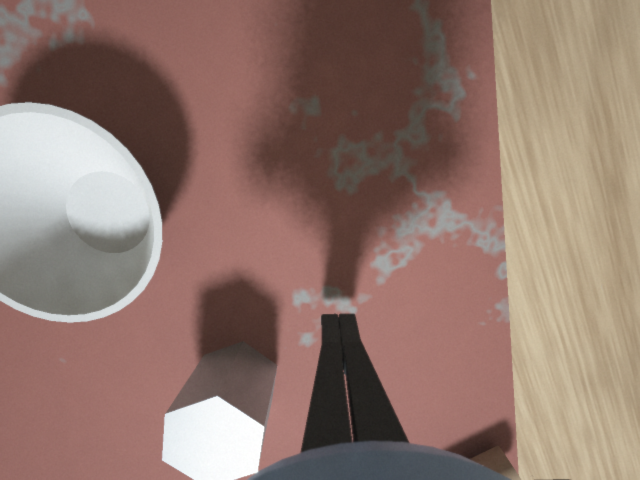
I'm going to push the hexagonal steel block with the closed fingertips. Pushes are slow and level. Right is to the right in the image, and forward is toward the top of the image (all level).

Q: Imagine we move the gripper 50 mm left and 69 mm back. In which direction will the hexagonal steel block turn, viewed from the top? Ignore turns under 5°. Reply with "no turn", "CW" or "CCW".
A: CW

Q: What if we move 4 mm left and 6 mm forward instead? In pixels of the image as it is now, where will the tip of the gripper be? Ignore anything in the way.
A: (331, 309)

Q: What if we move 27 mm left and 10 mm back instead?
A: (289, 336)

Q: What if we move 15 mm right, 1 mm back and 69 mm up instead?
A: (404, 433)
